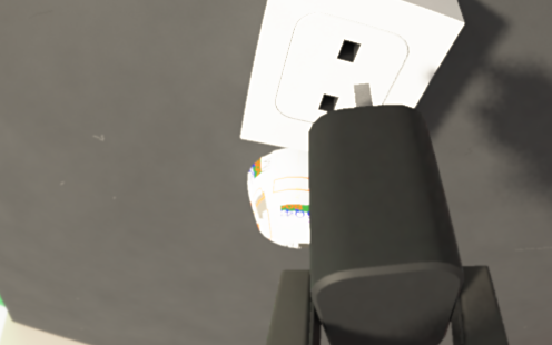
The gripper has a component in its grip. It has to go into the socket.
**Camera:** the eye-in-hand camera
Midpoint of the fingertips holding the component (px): (385, 278)
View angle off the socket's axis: 38 degrees
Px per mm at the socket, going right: 3.2
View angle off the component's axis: 42 degrees
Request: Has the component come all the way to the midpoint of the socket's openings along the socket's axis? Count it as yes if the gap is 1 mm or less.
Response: No
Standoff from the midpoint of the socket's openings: 24.1 mm
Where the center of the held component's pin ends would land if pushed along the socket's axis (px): (364, 71)
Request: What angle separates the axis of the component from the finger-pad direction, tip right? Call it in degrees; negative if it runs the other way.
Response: -5
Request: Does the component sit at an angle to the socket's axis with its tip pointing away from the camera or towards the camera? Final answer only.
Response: Away
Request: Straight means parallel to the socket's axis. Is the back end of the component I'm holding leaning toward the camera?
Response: Yes.
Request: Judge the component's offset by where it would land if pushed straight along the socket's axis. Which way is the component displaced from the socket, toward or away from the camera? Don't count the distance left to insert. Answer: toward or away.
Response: toward
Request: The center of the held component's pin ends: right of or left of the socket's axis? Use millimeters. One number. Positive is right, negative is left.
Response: 8.1
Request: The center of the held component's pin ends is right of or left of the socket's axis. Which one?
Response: Right
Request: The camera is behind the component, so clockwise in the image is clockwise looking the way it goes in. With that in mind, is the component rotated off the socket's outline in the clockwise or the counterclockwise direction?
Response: It's rotated off in the counterclockwise direction.
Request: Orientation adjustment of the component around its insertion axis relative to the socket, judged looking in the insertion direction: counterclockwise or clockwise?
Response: clockwise
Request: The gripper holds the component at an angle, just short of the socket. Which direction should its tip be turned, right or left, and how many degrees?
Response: Right, 5 degrees
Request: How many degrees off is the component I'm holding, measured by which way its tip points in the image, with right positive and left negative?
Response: -5°
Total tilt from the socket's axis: 6 degrees
